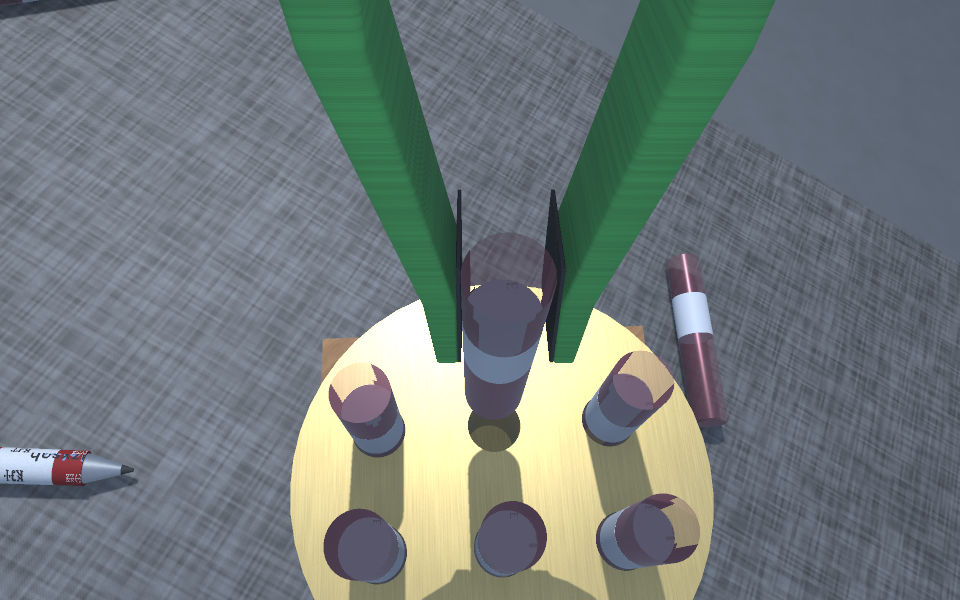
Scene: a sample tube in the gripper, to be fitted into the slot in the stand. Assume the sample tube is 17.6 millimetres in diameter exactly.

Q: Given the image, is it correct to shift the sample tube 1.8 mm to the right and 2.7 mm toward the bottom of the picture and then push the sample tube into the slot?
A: Not yet. Swing the sample tube's rear end 2° toward the top of the picture, pivoting on its leading end. Then make that move, and guide it straight in.
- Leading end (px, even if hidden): [493, 391]
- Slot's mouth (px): [494, 425]
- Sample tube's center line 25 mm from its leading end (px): [496, 370]
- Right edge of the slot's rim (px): [520, 425]
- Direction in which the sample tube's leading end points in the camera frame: [0.00, 0.35, 0.94]
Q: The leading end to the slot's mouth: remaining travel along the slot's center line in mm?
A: Hard to tell from nearly end-on: roughly 20 to 45 mm. A look from the side would help.
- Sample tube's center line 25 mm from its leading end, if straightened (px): [497, 366]
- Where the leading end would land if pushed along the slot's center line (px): [488, 417]
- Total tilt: 2°
